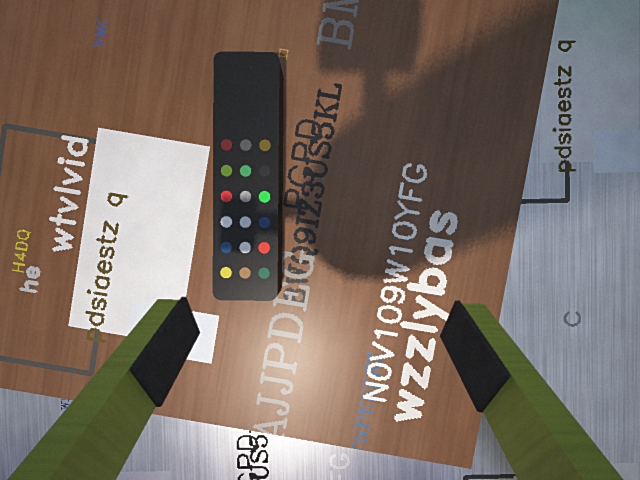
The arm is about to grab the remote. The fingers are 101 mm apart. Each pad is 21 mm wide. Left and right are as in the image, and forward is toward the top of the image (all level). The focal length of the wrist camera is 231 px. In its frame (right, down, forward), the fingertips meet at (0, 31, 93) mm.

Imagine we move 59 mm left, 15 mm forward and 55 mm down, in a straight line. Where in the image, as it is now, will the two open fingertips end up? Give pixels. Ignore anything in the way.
(149, 262) and (306, 264)

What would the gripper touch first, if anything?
Nothing

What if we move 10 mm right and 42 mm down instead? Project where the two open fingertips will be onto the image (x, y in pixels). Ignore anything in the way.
(250, 290) and (423, 292)

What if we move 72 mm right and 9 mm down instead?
(369, 308) and (600, 311)

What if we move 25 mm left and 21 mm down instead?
(166, 300) and (371, 303)

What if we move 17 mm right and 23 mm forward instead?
(236, 256) and (490, 260)
